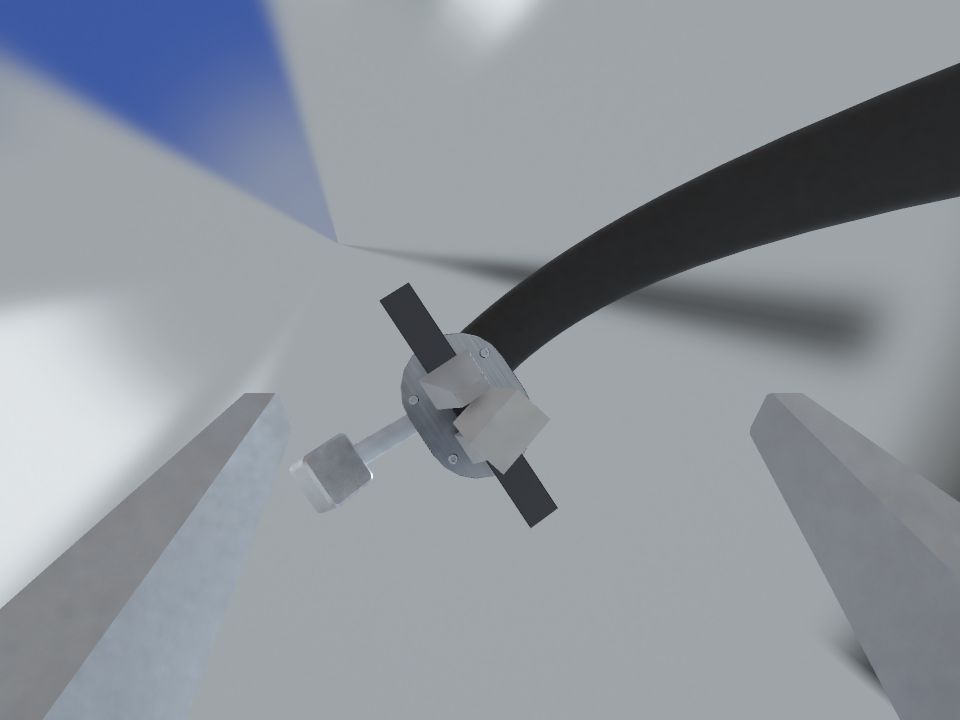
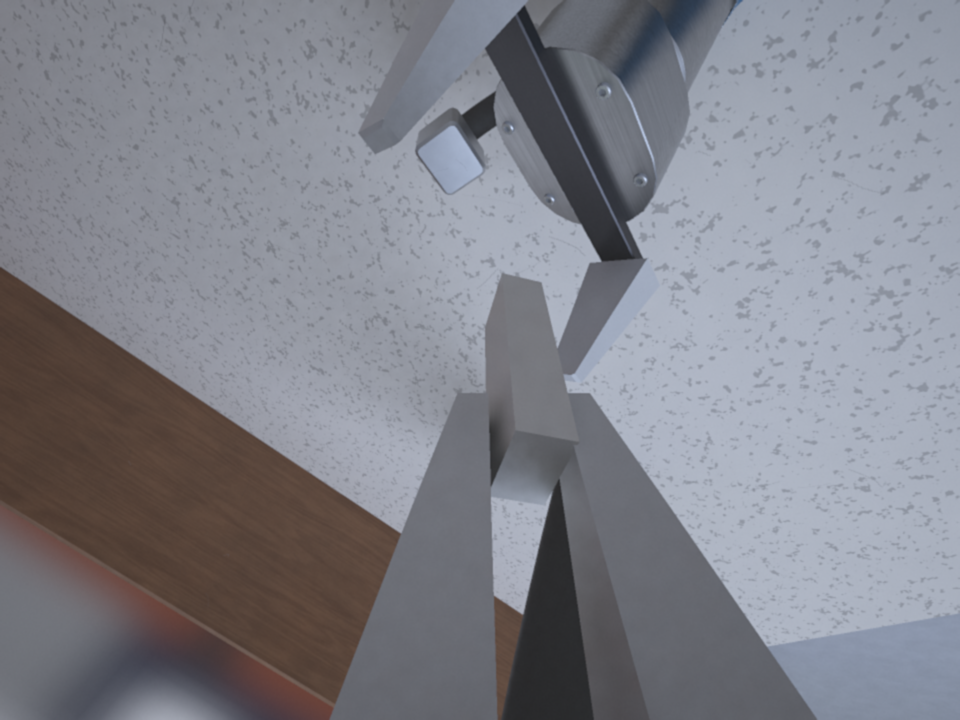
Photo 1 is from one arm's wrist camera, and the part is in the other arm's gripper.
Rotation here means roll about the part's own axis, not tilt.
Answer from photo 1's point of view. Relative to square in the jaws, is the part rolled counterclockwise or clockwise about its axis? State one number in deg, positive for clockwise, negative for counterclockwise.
-14
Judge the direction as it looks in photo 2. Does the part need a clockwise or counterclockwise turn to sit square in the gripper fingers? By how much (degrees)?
Counterclockwise, 14°
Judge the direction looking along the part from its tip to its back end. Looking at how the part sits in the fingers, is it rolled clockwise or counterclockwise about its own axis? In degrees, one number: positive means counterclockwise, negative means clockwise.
14
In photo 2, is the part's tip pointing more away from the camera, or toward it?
Away
